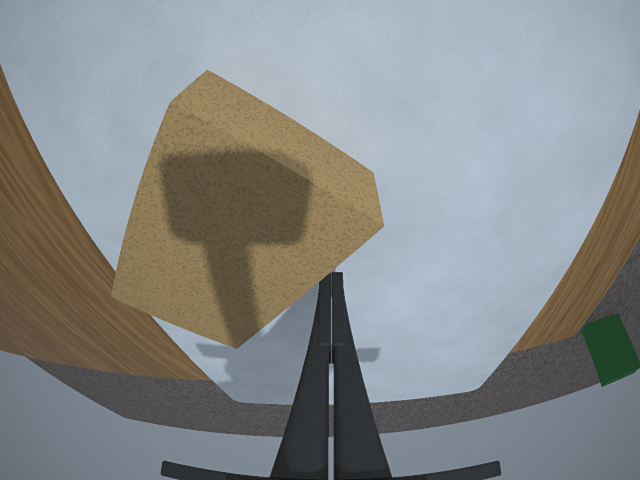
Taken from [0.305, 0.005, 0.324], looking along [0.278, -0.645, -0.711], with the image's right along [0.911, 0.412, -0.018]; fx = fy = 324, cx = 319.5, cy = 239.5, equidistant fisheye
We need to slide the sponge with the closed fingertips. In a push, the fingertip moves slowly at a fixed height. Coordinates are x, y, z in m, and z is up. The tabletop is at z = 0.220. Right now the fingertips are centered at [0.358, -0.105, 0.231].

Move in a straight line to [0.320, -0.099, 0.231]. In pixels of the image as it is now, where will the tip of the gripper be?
[257, 252]

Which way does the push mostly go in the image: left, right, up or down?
left

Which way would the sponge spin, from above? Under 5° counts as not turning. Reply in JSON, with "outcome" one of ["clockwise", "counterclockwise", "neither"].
{"outcome": "neither"}

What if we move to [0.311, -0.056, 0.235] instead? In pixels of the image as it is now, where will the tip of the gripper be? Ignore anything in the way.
[266, 174]
